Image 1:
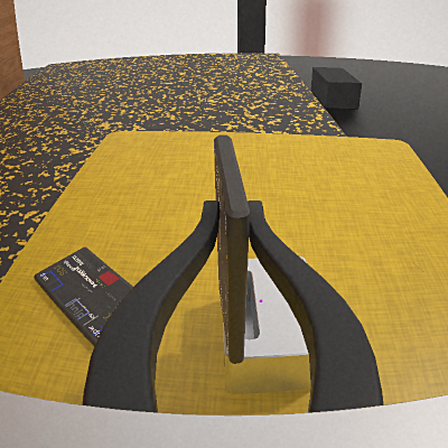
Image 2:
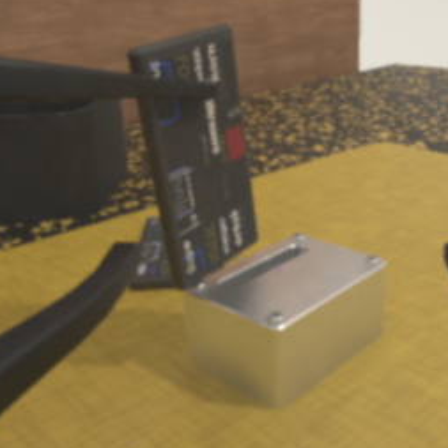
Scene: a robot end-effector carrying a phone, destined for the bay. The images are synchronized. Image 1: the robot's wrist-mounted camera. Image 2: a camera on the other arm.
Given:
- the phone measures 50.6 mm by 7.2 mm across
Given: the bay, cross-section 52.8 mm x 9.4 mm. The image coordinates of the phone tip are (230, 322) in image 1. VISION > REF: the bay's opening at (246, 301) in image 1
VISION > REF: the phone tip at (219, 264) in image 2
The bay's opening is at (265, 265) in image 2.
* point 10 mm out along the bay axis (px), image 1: (247, 289)
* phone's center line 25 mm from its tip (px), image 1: (230, 292)
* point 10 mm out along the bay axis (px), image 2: (264, 244)
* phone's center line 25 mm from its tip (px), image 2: (210, 211)
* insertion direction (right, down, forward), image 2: [0.02, 0.93, 0.37]
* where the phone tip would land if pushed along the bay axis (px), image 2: (219, 273)
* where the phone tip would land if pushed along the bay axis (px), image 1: (230, 327)
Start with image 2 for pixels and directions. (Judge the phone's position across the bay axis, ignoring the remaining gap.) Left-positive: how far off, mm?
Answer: 20.1 mm
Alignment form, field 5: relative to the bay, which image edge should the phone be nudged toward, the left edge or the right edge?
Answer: Right edge
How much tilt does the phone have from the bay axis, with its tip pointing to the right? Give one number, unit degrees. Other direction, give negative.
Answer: 4.6
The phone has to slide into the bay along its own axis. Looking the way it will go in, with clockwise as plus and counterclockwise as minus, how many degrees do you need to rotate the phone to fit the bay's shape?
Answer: +4.5°
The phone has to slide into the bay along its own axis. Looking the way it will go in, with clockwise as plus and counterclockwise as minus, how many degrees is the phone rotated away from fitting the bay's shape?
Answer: -4.5°
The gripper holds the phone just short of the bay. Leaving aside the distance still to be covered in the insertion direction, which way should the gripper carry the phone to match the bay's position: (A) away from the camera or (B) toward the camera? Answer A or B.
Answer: A
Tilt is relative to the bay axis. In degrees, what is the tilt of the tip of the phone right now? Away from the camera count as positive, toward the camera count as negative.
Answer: +3.6°
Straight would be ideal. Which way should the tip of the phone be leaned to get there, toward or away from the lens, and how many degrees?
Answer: Toward the lens, 3.6°
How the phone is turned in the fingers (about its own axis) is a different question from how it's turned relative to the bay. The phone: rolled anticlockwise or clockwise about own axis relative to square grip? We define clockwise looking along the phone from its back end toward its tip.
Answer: anticlockwise
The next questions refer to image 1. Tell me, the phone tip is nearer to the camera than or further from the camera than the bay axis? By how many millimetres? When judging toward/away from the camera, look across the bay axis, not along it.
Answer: 19.1 mm nearer
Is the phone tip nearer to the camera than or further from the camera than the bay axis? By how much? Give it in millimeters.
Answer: 19.1 mm nearer
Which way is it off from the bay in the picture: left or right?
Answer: Left
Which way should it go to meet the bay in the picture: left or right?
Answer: Right
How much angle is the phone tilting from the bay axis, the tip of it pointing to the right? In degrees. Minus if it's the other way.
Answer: 0.2
